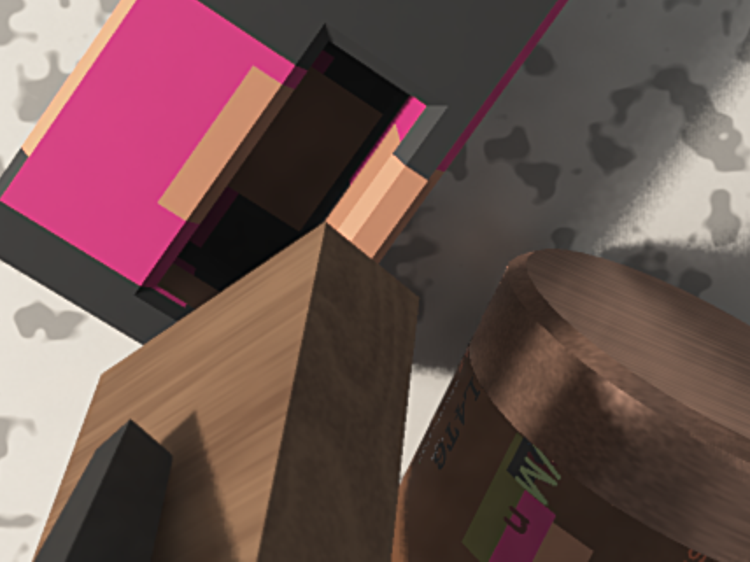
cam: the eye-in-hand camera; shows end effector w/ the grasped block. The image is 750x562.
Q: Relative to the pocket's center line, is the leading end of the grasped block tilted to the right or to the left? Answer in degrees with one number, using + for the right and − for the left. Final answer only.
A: 7
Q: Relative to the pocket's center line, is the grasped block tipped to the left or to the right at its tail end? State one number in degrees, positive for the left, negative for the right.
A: 7
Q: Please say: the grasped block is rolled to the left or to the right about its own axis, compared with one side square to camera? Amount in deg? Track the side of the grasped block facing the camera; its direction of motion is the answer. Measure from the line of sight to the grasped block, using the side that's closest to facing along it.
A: 33° right
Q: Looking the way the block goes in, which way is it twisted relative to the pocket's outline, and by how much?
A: Clockwise, 12°
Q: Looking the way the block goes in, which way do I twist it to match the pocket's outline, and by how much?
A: Counterclockwise, 12°
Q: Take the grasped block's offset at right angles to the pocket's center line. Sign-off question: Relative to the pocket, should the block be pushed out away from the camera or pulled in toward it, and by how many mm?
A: In toward the camera, 11.6 mm
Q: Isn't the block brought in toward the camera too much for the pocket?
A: No
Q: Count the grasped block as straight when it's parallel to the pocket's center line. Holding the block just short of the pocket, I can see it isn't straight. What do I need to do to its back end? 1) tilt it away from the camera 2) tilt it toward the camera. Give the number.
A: 2
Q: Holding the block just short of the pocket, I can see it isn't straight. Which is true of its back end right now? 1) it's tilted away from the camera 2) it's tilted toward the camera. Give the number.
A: 1
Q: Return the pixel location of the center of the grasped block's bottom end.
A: (254, 336)
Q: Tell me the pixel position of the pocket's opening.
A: (290, 200)
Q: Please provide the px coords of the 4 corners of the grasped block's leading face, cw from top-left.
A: (101, 373), (326, 220), (419, 297), (192, 436)
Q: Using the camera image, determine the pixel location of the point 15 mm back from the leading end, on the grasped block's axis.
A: (229, 438)
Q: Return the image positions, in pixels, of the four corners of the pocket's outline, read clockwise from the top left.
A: (329, 43), (427, 109), (254, 351), (154, 291)
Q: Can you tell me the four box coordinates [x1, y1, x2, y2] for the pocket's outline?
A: [154, 43, 427, 351]
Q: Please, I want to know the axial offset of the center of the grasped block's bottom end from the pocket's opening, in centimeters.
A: 1.81
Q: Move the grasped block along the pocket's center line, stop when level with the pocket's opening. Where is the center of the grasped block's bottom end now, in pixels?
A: (260, 281)
